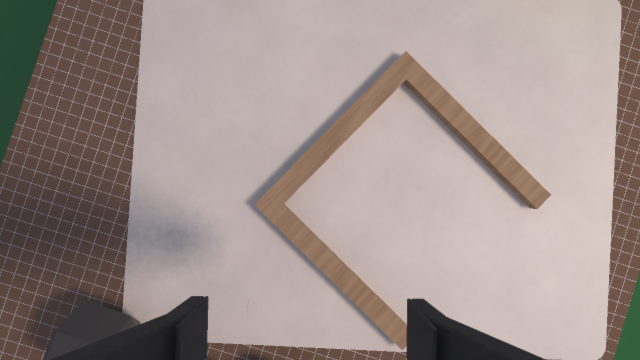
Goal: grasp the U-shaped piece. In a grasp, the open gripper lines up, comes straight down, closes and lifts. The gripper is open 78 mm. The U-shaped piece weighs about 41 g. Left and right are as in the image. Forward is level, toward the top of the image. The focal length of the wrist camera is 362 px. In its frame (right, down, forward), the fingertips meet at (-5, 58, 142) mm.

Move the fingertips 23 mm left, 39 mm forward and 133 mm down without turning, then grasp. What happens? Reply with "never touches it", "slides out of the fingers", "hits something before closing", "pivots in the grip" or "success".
success

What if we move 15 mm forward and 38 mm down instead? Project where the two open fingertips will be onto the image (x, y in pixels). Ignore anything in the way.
(229, 266) and (386, 268)

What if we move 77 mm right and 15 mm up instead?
(414, 340) and (629, 342)

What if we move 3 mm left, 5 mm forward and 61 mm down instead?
(232, 274) and (372, 276)
